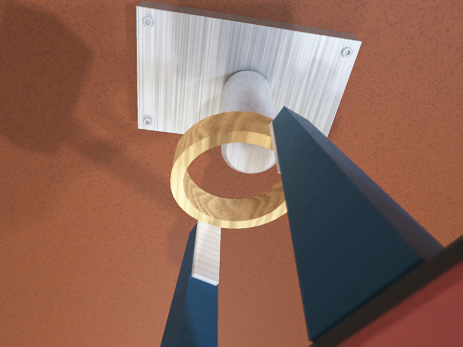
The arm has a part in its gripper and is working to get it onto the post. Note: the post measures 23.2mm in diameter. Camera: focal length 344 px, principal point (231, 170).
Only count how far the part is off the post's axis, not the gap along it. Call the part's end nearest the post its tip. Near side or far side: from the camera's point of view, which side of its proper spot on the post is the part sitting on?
Near side
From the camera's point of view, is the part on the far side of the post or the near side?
The near side
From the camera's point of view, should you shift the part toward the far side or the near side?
The far side
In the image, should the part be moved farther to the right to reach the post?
Yes
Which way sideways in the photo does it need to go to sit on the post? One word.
right
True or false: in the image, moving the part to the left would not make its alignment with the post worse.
False
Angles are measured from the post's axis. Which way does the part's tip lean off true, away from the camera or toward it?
Toward
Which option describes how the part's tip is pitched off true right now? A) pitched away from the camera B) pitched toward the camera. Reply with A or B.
B
